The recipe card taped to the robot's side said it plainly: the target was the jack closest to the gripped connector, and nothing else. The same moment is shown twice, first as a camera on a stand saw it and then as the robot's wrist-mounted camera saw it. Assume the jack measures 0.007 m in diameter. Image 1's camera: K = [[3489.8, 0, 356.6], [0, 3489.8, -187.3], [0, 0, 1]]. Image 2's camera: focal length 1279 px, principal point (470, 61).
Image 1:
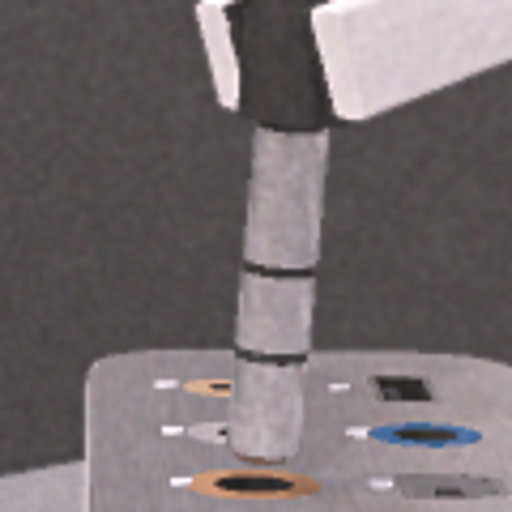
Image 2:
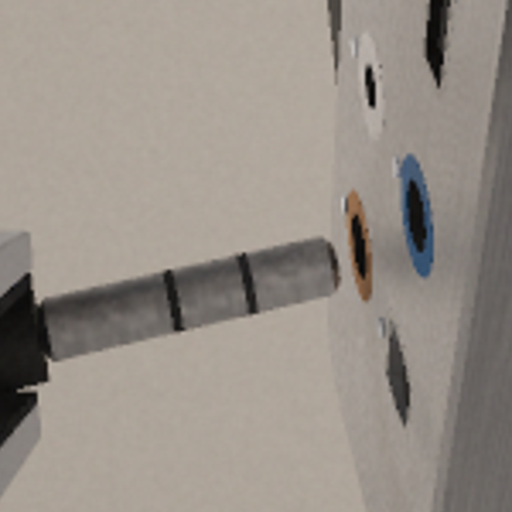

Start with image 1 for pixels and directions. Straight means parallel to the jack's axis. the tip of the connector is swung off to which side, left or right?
left
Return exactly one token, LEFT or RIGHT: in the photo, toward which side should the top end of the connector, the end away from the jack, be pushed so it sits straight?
LEFT
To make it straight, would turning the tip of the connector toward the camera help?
Yes
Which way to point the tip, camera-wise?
Toward the camera.
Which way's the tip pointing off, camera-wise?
Away from the camera.
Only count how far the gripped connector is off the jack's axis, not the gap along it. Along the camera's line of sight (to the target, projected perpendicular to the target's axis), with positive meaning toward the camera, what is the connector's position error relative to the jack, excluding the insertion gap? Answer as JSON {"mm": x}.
{"mm": 1.7}
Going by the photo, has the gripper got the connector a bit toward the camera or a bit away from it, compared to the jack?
A bit toward the camera, 1.7 mm.
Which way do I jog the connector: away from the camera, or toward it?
away
